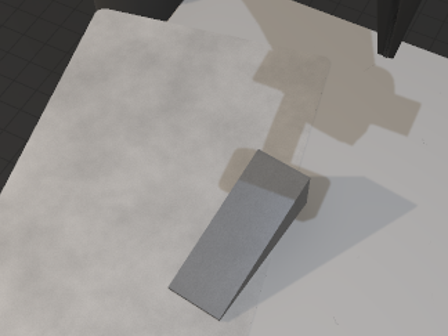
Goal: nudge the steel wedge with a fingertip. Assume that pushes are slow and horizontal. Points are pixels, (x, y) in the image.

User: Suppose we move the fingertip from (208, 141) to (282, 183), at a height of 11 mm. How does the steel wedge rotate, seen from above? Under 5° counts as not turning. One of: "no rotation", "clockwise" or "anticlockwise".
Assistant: clockwise
